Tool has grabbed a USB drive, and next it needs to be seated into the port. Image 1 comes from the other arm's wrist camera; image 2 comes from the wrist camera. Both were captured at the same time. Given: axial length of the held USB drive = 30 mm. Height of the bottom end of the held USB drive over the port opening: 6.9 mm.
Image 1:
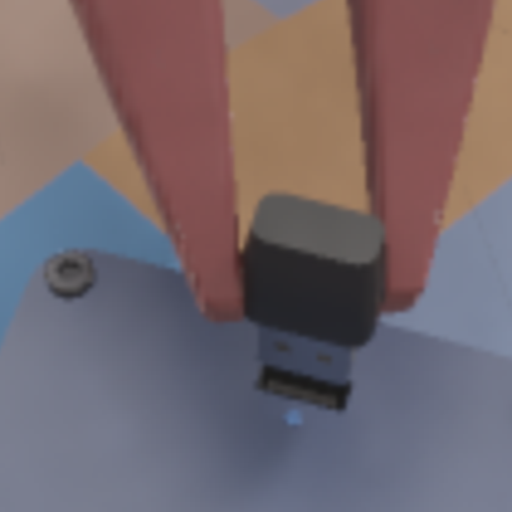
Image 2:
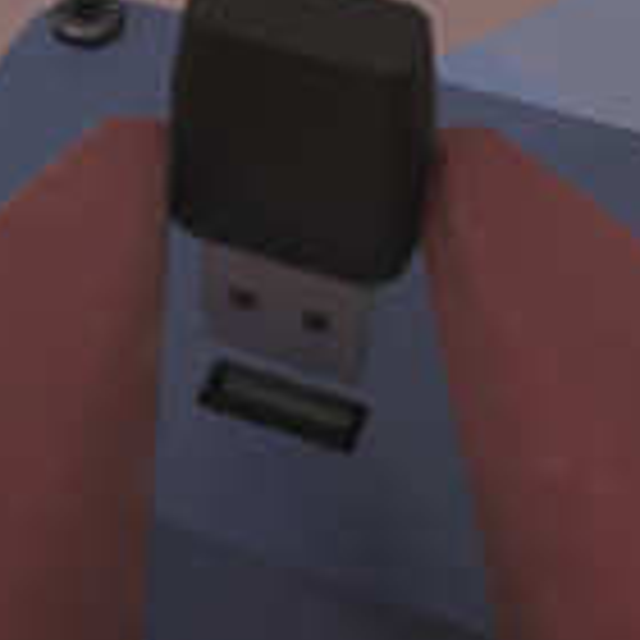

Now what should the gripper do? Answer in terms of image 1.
It's lined up and straight, so push it straight in.
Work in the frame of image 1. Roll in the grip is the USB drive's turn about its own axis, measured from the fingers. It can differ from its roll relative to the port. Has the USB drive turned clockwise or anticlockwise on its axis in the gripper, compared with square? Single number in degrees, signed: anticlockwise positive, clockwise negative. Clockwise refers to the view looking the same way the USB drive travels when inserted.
-21
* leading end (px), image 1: (305, 360)
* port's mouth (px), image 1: (304, 385)
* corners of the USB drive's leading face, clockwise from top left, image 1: (266, 334), (355, 358), (346, 387), (256, 363)
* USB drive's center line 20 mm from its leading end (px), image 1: (313, 276)
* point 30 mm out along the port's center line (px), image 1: (315, 261)
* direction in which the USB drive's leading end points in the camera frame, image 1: [-0.01, 0.36, 0.93]
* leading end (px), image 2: (287, 342)
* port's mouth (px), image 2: (283, 404)
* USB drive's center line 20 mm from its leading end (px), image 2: (300, 136)
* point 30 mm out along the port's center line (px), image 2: (302, 99)
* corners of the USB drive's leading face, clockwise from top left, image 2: (221, 296), (377, 344), (357, 390), (198, 339)
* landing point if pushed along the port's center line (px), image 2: (283, 404)
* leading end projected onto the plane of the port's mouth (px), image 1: (303, 386)
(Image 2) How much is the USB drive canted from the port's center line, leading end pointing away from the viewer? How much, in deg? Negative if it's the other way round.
0
